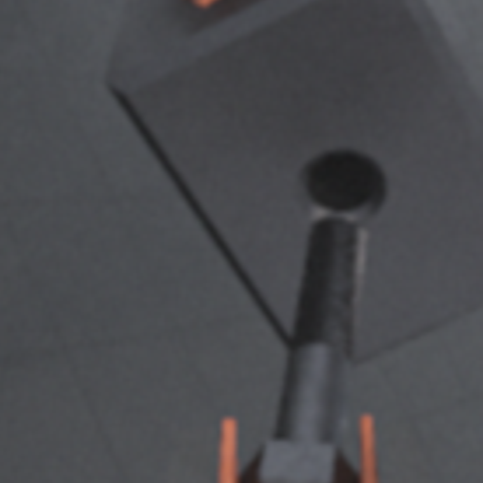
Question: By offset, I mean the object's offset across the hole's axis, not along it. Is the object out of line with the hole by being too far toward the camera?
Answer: Yes
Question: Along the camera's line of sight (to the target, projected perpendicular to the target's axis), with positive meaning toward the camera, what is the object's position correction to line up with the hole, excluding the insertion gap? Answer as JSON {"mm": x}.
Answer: {"mm": -1.3}
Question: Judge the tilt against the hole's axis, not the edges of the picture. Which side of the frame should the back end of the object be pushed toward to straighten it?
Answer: Right
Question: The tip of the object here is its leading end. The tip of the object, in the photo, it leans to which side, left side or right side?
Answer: right
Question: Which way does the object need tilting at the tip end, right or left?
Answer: Left
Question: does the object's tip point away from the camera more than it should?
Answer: no
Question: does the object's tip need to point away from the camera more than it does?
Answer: yes
